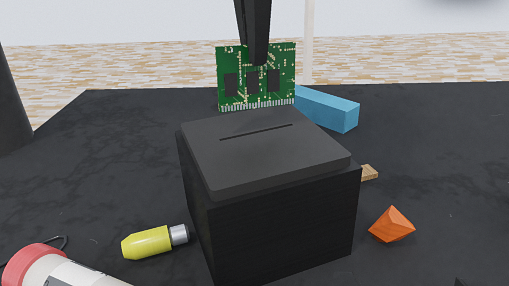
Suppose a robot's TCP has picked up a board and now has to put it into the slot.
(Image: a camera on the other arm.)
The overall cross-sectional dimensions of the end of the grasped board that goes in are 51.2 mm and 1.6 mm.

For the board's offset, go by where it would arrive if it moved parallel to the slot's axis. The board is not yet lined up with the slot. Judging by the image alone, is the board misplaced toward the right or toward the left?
Toward the right

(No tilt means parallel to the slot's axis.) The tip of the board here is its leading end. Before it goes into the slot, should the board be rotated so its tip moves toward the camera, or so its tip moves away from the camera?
It should be rotated so its tip moves away from the camera.
